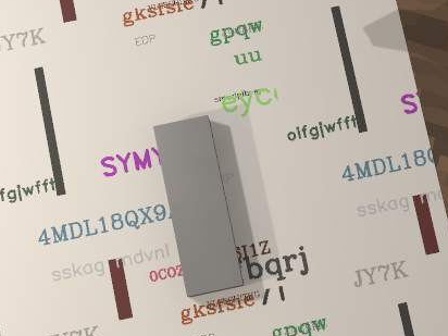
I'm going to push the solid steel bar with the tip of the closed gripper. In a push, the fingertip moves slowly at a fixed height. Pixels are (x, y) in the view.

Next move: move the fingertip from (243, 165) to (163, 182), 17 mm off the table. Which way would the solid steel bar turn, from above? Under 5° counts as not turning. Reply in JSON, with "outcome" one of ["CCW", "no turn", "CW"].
{"outcome": "CCW"}

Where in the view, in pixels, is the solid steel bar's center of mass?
(198, 206)

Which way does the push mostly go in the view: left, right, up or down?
left
